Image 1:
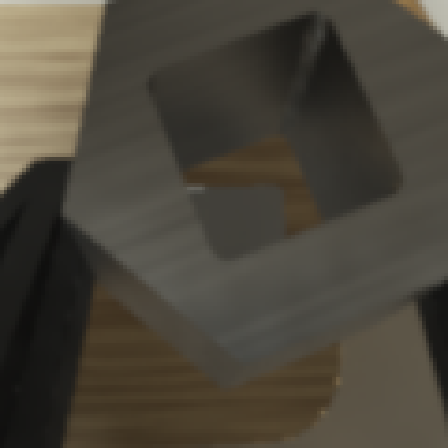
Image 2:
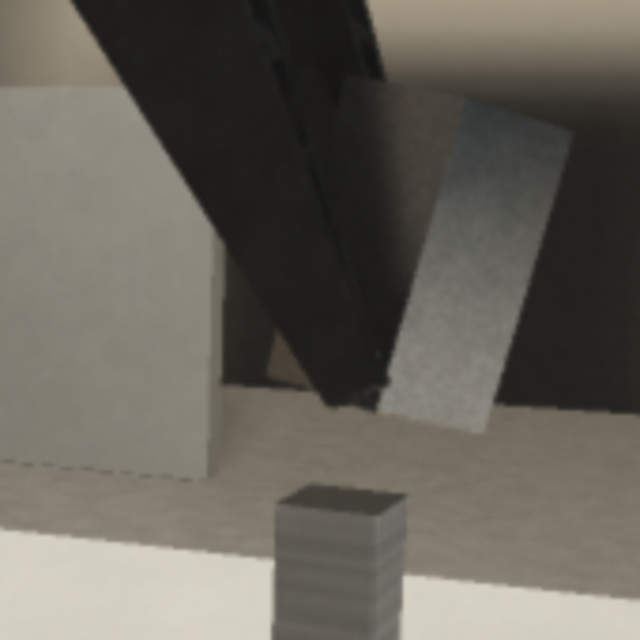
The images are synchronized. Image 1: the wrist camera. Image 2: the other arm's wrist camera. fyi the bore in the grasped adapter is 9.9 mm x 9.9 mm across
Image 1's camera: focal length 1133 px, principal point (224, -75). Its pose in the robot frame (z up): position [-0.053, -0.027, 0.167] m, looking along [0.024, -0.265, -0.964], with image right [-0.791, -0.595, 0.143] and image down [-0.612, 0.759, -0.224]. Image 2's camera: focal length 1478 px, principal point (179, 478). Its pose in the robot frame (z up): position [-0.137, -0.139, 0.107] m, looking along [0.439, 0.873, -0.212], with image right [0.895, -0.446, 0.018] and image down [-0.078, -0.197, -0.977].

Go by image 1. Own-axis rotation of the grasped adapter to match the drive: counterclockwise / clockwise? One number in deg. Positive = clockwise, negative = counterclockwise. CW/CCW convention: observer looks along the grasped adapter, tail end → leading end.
19
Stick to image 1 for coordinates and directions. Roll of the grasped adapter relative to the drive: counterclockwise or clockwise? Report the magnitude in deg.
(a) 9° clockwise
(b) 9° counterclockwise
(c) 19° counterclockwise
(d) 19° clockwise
c
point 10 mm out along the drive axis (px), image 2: (347, 387)
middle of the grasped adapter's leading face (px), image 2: (371, 397)
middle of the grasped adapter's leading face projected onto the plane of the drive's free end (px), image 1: (226, 219)
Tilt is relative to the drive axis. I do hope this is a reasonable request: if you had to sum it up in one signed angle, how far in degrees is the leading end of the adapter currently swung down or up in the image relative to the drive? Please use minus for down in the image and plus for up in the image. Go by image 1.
-12°
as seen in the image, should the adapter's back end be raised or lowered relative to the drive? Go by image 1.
it should be lowered.
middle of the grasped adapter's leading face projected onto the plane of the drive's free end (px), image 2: (366, 502)
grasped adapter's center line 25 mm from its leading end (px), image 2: (453, 110)
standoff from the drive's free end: 9.3 mm
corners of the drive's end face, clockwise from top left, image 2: (273, 503), (310, 483), (409, 494), (378, 516)
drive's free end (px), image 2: (342, 499)
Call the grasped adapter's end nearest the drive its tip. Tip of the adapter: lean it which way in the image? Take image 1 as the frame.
Left
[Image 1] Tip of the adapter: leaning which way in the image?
Right
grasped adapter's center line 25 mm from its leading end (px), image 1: (273, 131)
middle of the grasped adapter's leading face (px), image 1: (246, 223)
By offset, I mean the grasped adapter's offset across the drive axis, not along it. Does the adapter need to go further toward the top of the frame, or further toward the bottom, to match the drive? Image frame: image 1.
Further toward the bottom
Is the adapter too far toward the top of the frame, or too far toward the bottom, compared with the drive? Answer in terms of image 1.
Too far toward the top
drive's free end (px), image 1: (224, 250)
